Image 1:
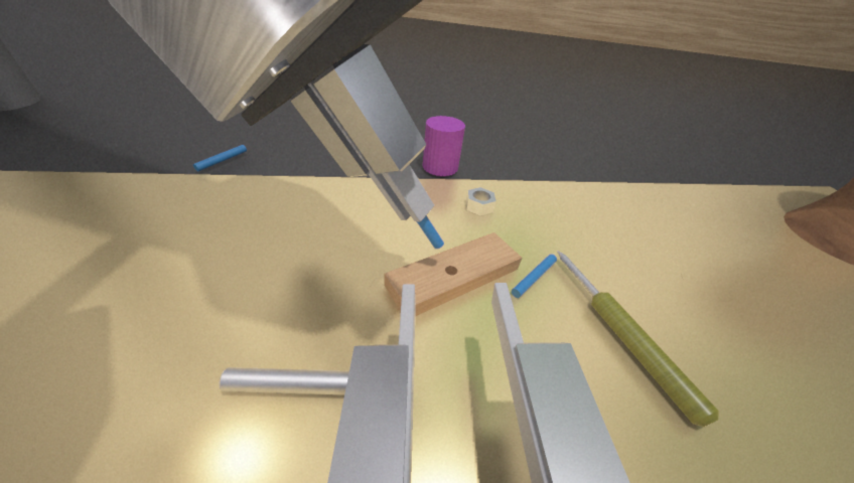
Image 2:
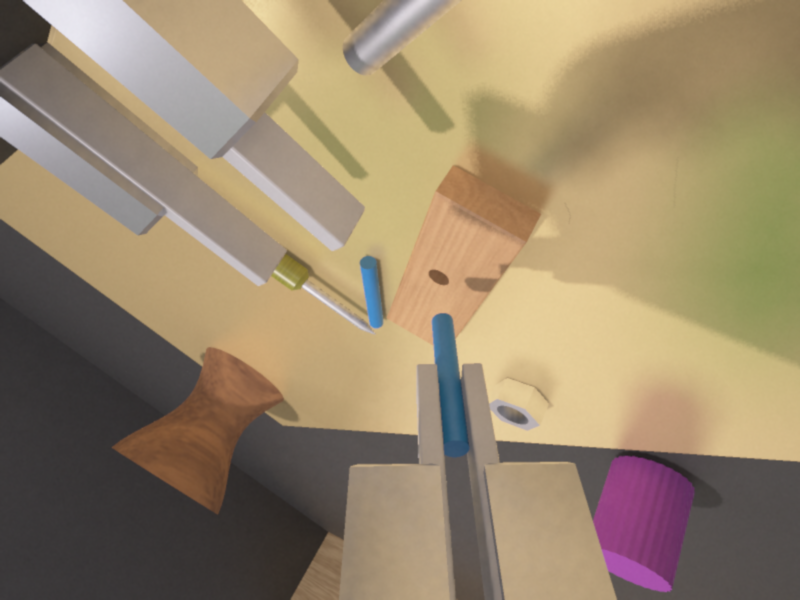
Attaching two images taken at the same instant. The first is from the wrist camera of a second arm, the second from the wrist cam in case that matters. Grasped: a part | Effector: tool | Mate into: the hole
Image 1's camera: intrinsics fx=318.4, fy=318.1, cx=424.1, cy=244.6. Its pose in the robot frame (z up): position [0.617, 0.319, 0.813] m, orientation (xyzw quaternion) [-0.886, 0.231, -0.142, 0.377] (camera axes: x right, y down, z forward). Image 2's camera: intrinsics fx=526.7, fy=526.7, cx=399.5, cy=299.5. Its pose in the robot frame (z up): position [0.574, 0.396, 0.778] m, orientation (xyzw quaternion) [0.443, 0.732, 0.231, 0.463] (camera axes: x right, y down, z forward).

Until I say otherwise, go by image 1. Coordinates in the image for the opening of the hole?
[451, 270]

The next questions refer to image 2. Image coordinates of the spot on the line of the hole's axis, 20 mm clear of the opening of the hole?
[400, 341]

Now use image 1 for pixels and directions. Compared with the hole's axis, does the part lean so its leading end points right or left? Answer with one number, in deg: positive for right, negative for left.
34

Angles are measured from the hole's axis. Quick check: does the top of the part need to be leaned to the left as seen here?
No.

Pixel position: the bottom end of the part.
[439, 245]

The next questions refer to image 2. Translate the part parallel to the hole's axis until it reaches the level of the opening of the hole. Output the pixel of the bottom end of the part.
[464, 281]

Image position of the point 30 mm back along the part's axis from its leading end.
[453, 428]

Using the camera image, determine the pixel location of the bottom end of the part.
[442, 321]

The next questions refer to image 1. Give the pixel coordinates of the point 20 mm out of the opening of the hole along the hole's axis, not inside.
[457, 236]

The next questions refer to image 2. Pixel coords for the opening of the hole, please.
[438, 277]

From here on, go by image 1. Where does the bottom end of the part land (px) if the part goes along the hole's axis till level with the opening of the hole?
[436, 264]

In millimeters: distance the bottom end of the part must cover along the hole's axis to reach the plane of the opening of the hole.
12.2 mm

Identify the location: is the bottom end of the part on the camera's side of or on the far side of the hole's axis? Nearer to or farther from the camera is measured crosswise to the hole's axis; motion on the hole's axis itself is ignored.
far side

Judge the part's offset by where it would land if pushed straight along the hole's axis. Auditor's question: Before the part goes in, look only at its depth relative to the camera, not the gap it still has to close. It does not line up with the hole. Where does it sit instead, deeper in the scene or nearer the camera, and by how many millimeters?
Deeper in the scene, 1.7 mm

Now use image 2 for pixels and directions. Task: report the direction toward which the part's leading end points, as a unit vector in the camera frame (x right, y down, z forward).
[0.00, -0.62, 0.79]

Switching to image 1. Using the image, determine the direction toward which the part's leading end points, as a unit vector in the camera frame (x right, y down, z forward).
[0.49, 0.70, 0.52]

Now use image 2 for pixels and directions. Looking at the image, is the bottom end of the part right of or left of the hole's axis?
right

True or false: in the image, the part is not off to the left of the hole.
True
